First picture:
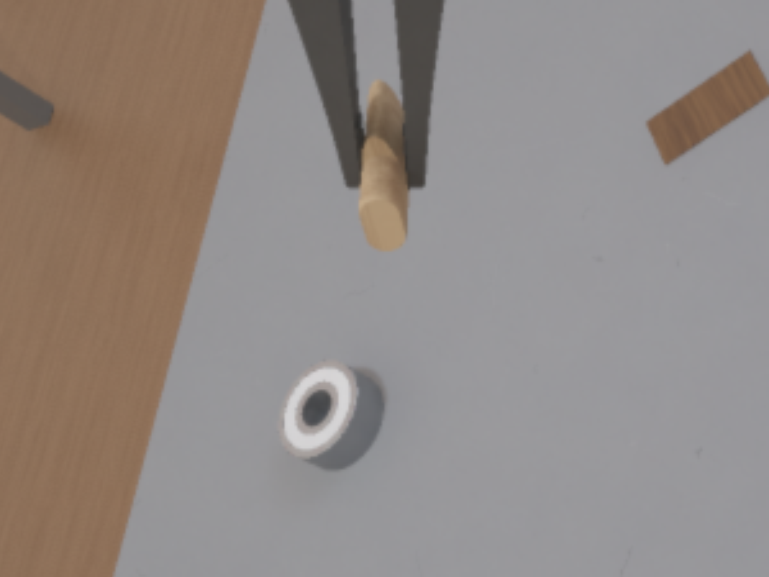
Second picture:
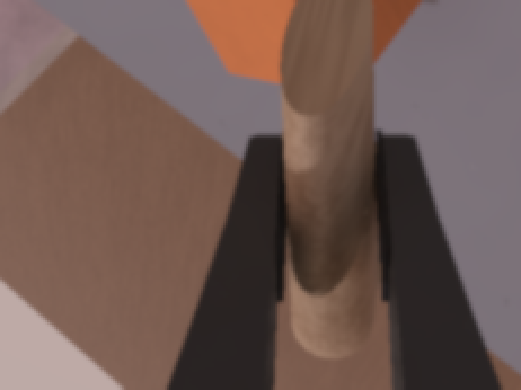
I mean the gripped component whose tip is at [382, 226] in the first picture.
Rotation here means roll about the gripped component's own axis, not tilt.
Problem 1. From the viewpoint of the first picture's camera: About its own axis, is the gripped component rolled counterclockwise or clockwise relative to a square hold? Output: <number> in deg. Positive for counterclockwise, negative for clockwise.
+9

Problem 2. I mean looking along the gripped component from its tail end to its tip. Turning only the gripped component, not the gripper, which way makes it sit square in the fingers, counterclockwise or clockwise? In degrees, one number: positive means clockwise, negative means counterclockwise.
-9

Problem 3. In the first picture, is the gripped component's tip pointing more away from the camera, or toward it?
toward
